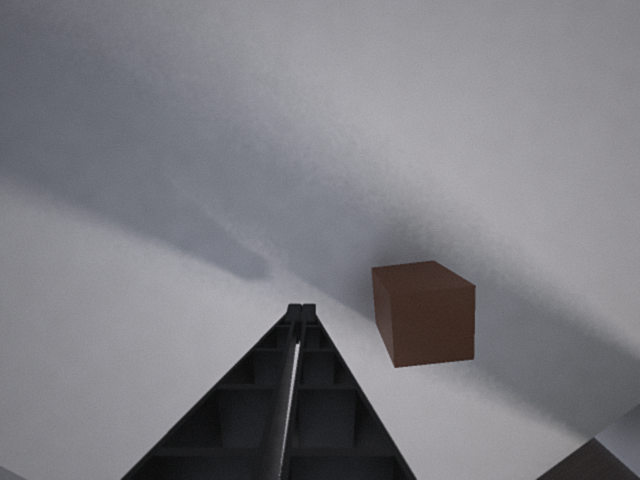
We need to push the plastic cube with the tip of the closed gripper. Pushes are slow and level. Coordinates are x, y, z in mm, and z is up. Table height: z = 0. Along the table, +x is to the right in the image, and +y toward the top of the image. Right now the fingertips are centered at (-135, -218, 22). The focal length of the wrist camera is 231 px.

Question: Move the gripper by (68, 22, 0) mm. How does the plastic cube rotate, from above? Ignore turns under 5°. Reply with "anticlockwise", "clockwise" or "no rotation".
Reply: clockwise
